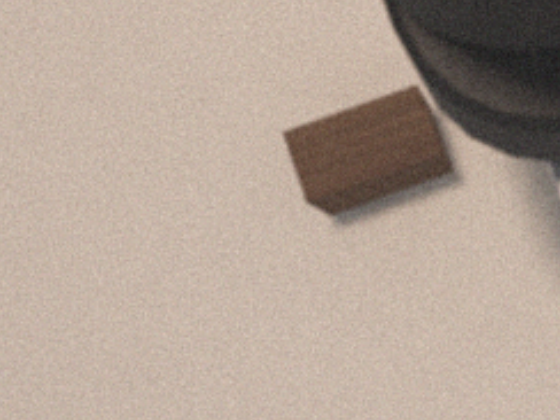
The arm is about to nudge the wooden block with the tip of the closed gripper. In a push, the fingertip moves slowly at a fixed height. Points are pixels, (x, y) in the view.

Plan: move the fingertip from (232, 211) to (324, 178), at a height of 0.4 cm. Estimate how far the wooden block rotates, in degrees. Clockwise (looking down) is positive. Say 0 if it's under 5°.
0
